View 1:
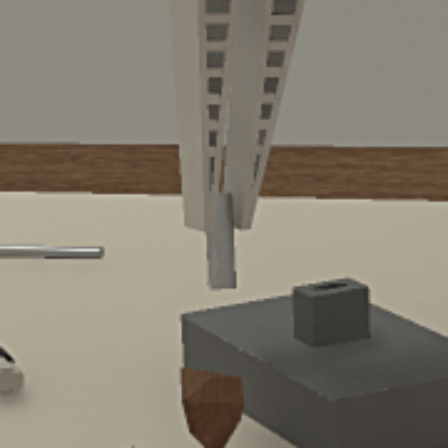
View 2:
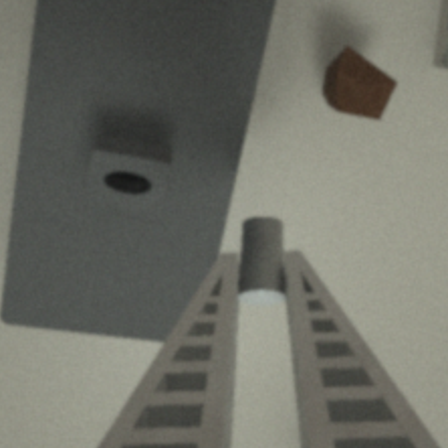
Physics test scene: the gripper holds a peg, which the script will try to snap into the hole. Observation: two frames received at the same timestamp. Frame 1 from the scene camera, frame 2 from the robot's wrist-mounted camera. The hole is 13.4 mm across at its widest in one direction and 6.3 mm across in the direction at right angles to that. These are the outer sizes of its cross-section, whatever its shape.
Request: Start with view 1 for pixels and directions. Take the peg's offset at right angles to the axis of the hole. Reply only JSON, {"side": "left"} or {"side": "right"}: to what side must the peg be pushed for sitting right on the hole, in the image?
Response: {"side": "right"}

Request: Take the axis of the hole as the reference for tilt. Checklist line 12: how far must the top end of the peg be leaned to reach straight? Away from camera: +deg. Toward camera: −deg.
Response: -14.9°

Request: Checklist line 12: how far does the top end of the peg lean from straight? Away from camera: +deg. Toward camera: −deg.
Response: 14.9°

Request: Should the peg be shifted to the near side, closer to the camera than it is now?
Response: No

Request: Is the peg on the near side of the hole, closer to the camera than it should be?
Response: Yes

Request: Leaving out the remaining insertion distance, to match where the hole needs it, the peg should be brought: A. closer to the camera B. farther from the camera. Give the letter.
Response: B
